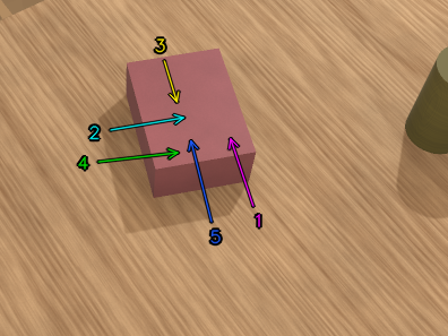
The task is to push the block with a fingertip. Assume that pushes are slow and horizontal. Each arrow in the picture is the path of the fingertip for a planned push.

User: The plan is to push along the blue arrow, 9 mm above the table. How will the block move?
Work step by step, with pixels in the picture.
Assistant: The push goes from [211, 221] to [191, 140].
In the picture, it goes mostly up.
The center of mass is at [186, 121]. Projected to the push's height, it's at [186, 128].
The push's line passes through the center of mass.
Pushing up, through the center of mass, slides it with almost no turn.
Answer: It slides along with almost no turn.
